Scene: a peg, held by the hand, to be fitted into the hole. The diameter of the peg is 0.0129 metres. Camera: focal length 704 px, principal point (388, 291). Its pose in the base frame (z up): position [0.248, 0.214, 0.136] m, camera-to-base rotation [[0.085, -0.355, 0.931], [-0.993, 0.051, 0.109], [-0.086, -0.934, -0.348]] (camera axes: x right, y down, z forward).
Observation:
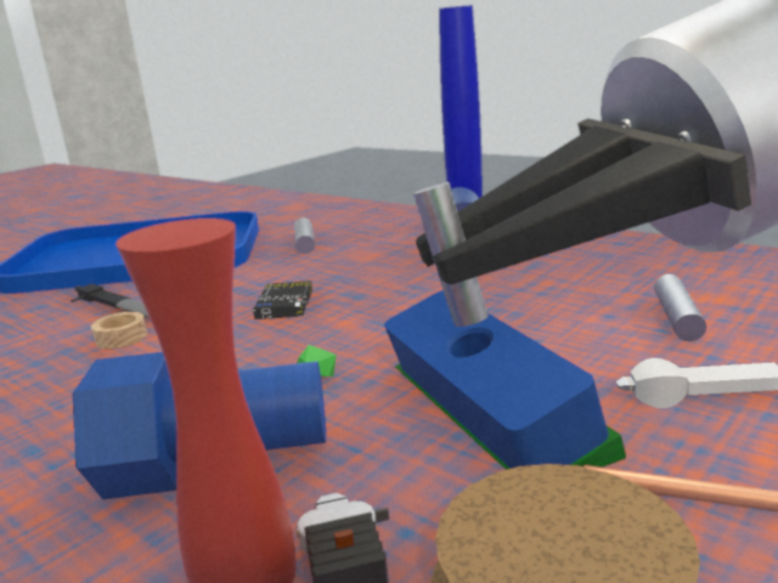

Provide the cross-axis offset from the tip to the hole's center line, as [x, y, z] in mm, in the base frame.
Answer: [-0.9, 3.1, -0.9]
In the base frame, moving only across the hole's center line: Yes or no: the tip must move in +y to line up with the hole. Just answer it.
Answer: Yes
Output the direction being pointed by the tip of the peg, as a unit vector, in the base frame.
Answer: [-0.13, -0.23, -0.96]
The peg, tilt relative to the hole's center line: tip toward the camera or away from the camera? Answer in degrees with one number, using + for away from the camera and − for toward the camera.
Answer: -15
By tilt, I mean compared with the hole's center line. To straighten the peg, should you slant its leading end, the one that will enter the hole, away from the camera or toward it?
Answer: away
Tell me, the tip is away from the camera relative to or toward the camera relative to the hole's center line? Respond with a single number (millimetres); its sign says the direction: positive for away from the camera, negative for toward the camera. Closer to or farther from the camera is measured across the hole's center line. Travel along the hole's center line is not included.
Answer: 0.6
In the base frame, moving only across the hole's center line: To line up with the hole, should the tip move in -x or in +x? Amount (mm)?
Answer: -x, 0.9 mm
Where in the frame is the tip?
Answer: (470, 320)
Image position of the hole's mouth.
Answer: (469, 342)
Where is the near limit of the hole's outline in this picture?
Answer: (472, 353)
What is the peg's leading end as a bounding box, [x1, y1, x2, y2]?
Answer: [453, 313, 488, 326]
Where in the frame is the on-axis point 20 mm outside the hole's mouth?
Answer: (453, 296)
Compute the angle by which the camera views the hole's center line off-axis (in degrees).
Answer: 58°
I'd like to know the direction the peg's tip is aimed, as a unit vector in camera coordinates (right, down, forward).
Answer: [0.30, 0.93, 0.19]
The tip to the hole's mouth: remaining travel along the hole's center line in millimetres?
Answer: 8.3 mm
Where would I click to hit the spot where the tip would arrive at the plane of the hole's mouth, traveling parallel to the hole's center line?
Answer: (477, 338)
